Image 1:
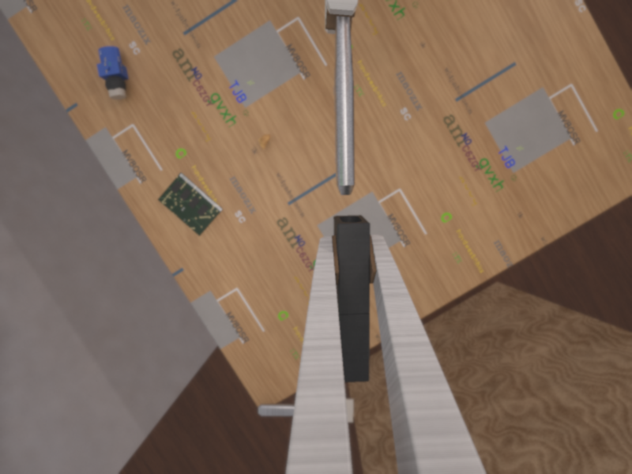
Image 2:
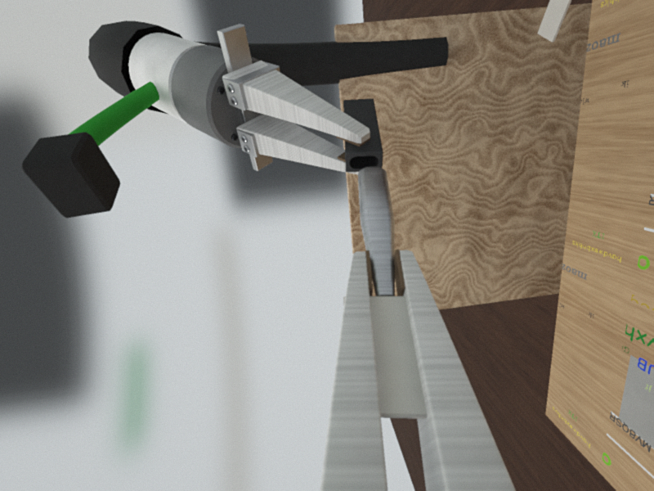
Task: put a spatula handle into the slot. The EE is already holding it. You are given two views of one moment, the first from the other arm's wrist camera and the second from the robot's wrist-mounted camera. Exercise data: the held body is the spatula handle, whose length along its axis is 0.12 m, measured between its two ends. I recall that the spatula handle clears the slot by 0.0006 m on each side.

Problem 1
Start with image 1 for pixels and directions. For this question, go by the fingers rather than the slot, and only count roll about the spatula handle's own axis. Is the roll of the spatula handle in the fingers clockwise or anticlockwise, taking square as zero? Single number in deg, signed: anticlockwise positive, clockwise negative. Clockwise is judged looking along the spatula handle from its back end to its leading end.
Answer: 0
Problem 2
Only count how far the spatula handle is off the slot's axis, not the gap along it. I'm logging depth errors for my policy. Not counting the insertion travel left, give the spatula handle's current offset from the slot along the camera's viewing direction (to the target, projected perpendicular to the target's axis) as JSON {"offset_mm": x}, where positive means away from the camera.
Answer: {"offset_mm": 3.3}
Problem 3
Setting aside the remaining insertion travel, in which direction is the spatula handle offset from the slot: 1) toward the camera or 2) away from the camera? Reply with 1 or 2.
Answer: 2
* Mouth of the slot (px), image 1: [350, 219]
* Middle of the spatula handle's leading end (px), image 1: [345, 194]
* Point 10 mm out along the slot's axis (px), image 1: [350, 194]
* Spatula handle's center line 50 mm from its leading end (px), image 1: [343, 58]
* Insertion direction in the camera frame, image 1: [0.03, 0.98, 0.21]
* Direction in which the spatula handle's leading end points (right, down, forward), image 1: [0.04, 0.97, 0.23]
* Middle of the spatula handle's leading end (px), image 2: [371, 170]
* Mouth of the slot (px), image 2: [363, 162]
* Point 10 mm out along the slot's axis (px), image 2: [365, 173]
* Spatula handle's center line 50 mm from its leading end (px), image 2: [379, 237]
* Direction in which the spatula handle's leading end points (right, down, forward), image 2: [0.03, -0.72, 0.69]
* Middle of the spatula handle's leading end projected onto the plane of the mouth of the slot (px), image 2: [370, 159]
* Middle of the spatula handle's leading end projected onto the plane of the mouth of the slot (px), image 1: [345, 217]
